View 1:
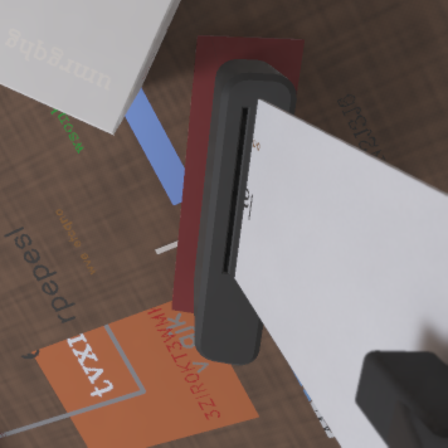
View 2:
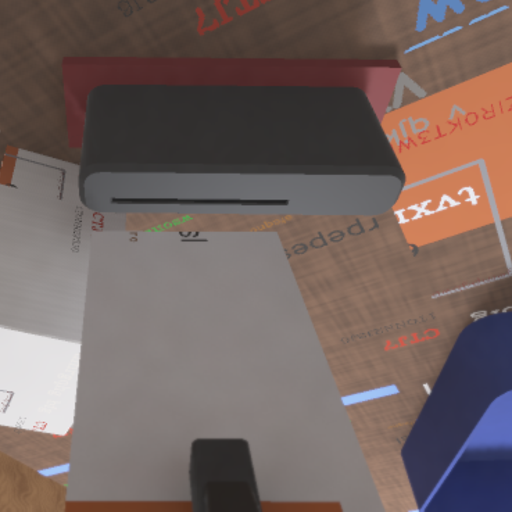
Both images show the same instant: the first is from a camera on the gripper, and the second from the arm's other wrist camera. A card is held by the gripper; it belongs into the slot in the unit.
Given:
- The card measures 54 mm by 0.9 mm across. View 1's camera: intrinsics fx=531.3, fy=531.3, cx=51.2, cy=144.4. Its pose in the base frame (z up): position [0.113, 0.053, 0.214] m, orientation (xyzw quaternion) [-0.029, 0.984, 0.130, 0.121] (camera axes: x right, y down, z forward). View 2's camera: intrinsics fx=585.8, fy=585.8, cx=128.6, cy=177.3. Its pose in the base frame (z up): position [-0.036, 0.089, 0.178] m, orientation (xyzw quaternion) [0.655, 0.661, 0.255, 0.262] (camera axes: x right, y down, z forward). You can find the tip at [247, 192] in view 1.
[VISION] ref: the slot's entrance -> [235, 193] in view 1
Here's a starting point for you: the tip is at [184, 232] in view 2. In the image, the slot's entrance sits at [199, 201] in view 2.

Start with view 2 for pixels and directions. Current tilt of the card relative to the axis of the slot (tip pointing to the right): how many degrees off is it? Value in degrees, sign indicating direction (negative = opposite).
-3
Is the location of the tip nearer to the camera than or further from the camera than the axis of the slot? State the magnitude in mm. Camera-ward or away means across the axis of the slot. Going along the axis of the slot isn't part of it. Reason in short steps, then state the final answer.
View 2: tip at [184, 232], slot at [199, 201]
View 1: tip at [247, 192], slot at [235, 193]
Let g be the gap along the axis, d the offset away from view 2's camera, and s the offset to the right in view 2
s ≈ -5.3 mm
In view 2 it looks 8.5 mm out along the axis: 0.71 g + 0.7 d + 0.01 s = 8.5
In view 1 it looks 3.2 mm across the axis (right is positive): -0.98 d - 0.18 s = 3.2
Solving: g = 14.3 mm, d = -2.3 mm
Final answer: nearer, 2.3 mm
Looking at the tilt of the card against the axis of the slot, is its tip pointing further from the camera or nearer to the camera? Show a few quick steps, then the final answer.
Tip at [184, 232]
50 mm back along its center line: [203, 362]
If it were straight, that would be at [196, 395]
The difference has a component of 26.1 px nearer to the camera
At about 2.22 px/mm, that's 26.1 / 2.22 = 11.8 mm
Its rear end leans asin(11.8 / 50) = 14° that way, so its tip points further from the camera
Final answer: further
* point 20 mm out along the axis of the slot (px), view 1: [241, 218]
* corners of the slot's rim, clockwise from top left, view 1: [243, 110], [248, 111], [228, 270], [223, 270]
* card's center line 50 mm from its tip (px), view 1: [337, 285]
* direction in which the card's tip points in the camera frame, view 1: [0.01, -0.27, 0.96]
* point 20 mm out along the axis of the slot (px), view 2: [204, 251]
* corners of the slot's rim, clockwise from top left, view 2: [114, 199], [284, 201], [283, 204], [114, 202]
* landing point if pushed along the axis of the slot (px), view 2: [181, 198]
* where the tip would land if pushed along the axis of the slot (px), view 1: [242, 177]
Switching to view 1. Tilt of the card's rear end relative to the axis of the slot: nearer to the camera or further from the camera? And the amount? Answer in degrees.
further, 5 deg
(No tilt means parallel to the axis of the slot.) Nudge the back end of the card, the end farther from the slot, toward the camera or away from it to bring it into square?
Toward the camera
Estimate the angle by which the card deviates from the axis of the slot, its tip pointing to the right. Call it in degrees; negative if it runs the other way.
-13
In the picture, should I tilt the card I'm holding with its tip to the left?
No
